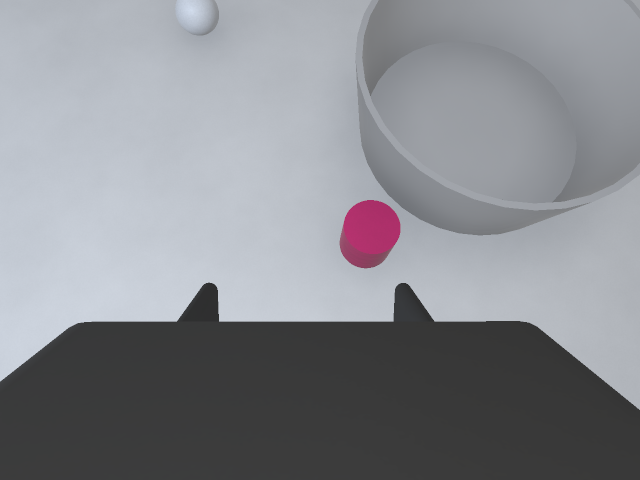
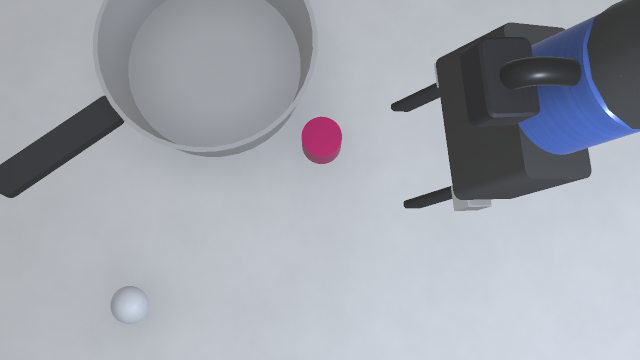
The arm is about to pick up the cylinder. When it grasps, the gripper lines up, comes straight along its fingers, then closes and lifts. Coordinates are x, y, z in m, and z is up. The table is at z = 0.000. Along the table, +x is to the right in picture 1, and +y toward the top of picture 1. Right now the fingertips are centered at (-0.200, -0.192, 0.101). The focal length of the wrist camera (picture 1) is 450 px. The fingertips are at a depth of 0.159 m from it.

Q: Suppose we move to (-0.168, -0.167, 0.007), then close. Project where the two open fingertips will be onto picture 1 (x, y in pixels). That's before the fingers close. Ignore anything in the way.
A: (309, 289) and (417, 289)

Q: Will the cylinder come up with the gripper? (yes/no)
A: no

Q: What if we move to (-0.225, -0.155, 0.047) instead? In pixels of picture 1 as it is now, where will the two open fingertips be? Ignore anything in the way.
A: (193, 247) and (319, 247)

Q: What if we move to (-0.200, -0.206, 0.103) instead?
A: (215, 345) and (396, 344)
